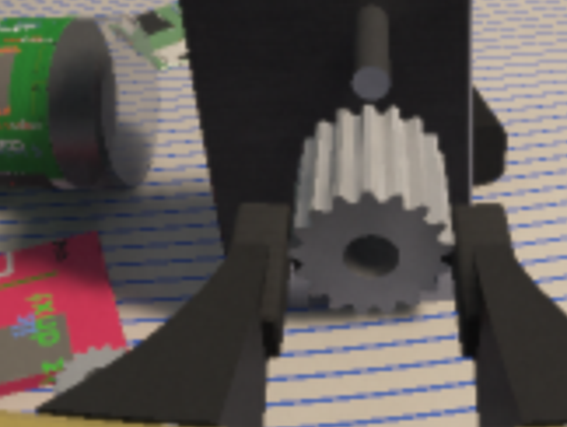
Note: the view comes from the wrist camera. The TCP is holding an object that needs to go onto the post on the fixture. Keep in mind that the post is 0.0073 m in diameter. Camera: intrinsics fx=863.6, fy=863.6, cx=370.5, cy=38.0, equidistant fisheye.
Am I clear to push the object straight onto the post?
Yes. It's lined up and straight, so push it straight on.

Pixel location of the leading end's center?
(371, 166)

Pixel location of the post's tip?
(371, 83)

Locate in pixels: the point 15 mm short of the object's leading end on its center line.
(371, 222)

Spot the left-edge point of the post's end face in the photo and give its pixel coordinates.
(352, 83)

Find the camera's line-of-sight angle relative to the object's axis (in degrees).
35

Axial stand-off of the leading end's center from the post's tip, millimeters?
27.3 mm

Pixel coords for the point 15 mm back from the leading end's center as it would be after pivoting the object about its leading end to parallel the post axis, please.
(371, 222)

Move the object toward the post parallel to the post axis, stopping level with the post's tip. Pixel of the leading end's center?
(371, 84)
